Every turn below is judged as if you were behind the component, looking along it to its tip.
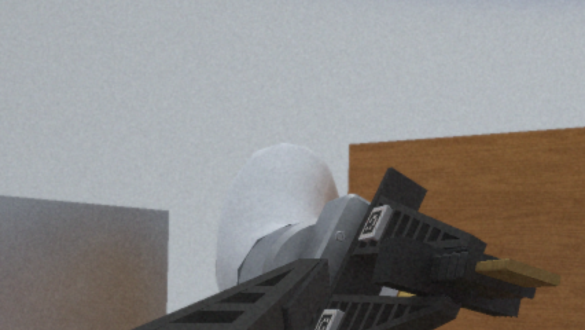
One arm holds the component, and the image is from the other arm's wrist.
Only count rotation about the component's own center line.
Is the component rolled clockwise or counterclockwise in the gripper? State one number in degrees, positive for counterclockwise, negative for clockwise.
-13
